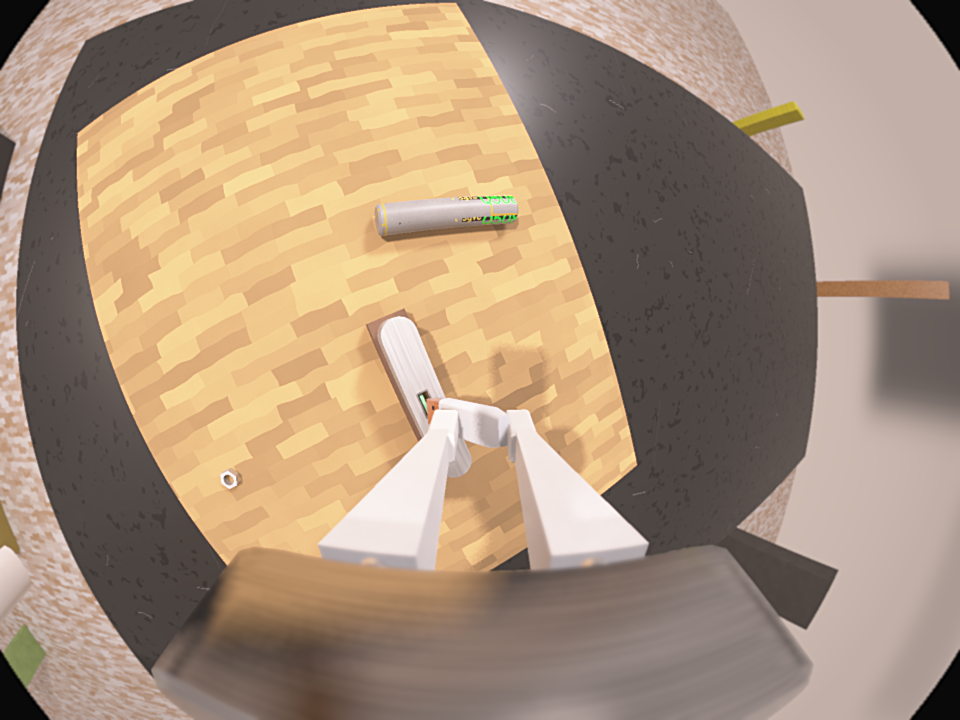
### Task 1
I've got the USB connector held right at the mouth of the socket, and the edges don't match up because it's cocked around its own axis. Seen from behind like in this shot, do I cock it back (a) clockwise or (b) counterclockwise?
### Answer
b
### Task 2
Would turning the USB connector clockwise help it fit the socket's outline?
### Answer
No.
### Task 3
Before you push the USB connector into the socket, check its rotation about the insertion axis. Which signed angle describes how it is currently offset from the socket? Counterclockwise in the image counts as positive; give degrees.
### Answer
-21°
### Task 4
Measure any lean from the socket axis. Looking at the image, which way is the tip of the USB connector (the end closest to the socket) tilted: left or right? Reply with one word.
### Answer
left
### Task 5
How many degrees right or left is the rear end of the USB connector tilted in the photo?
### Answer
18° right.
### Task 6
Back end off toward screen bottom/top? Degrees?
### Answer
Toward screen top, 2°
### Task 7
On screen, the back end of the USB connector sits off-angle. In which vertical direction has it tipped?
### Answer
Up
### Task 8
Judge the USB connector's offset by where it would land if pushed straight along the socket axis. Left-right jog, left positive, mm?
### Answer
0.9 mm
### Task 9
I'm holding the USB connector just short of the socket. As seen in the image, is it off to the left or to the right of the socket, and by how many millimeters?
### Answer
To the right, 0.9 mm
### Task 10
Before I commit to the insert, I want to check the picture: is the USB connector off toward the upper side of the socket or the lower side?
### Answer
It's off toward the lower side in the picture.
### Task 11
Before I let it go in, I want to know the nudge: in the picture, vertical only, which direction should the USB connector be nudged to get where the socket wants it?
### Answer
Up
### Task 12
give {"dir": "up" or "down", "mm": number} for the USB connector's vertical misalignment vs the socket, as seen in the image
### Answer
{"dir": "down", "mm": 2.5}
